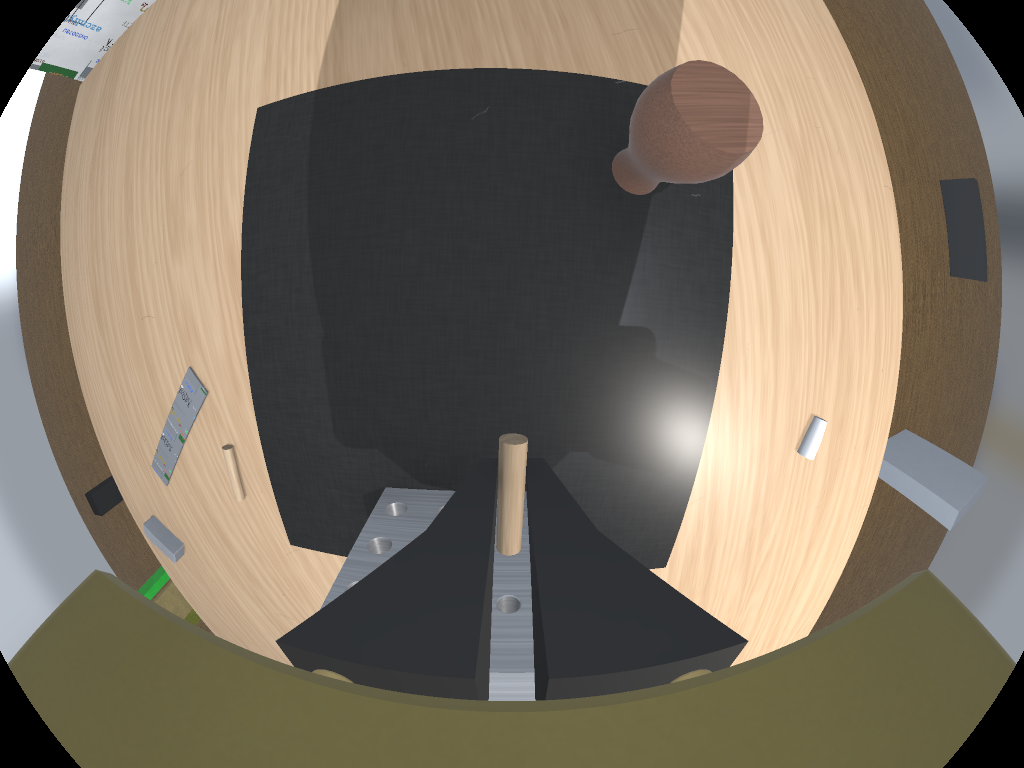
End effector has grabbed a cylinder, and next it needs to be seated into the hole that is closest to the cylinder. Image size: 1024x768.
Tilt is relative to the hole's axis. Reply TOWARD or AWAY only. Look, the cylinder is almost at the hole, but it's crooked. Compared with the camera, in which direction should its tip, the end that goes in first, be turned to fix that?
AWAY
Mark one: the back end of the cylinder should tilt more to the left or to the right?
left
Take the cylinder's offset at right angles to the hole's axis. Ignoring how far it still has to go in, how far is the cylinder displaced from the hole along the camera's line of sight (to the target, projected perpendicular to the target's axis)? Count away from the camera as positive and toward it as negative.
+4.3 mm
